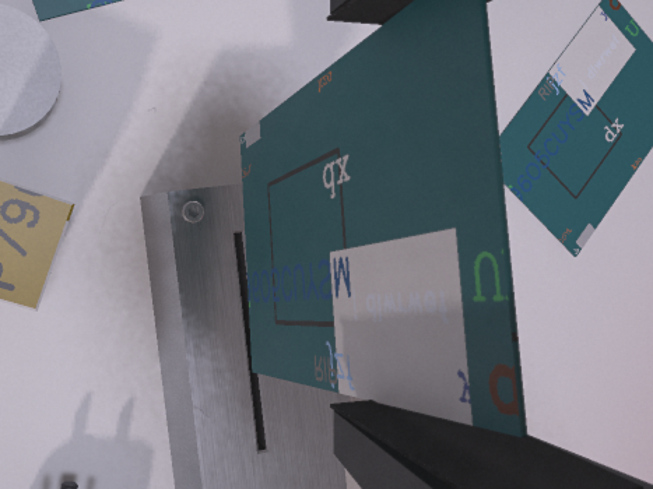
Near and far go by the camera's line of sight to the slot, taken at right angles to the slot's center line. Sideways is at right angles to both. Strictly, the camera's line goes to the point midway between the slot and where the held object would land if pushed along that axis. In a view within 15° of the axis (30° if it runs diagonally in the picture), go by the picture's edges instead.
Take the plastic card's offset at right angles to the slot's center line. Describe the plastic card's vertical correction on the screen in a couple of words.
Move it down
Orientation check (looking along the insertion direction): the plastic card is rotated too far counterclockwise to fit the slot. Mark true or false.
False
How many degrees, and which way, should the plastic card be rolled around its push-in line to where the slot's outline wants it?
6° counterclockwise.
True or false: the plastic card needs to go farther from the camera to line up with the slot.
True
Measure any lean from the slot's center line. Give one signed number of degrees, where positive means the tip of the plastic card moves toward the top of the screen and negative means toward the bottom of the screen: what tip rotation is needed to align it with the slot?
8
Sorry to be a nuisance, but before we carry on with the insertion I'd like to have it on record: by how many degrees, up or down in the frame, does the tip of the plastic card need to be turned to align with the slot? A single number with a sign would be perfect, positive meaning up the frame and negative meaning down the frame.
+8°
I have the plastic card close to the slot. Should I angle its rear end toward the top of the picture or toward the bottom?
Bottom
